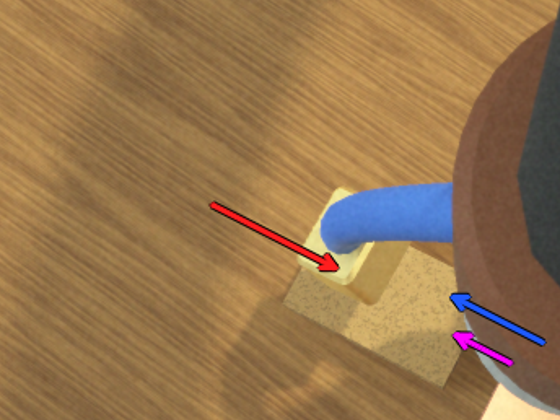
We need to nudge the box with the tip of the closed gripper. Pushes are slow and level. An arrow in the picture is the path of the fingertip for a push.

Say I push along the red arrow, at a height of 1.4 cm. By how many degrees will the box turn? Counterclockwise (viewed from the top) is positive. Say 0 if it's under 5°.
0

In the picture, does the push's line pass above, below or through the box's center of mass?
Through it

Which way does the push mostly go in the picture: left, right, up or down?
right

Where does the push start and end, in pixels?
From (212, 205) to (335, 267)
